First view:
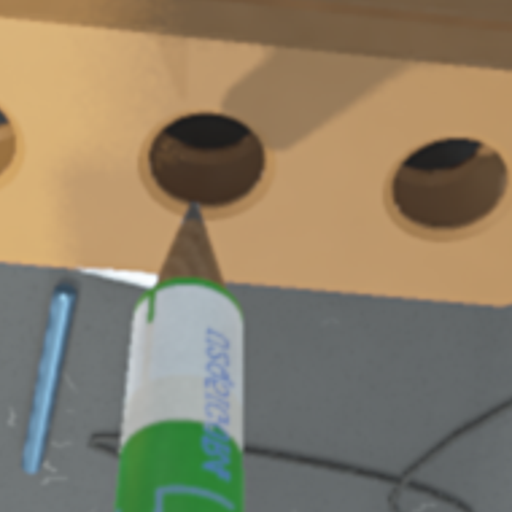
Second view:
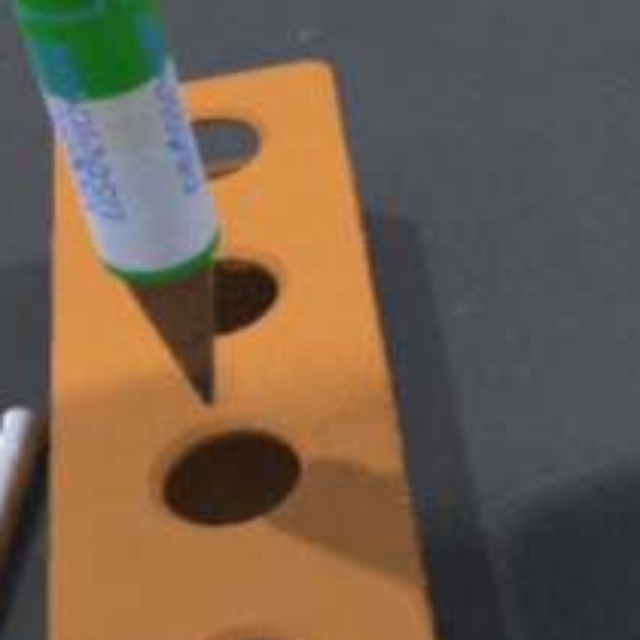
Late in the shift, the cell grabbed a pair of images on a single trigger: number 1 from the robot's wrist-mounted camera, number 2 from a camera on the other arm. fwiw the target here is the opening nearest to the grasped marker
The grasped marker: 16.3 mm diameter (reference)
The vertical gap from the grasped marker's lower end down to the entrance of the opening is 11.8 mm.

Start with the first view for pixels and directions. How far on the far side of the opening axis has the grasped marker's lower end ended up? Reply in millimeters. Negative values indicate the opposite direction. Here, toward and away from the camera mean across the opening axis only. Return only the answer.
-0.1
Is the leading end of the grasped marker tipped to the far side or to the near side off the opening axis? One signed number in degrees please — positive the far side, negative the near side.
-0.1
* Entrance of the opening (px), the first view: (206, 166)
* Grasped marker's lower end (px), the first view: (193, 205)
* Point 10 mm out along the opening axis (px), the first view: (205, 199)
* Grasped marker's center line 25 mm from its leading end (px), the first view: (189, 303)
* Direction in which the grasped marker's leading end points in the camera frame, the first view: [0.00, -0.63, 0.78]
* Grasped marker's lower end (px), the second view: (209, 402)
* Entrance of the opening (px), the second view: (229, 470)
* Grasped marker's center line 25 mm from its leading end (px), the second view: (166, 263)
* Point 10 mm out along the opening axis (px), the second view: (213, 420)
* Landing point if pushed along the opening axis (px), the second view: (228, 461)
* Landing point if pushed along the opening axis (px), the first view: (195, 165)
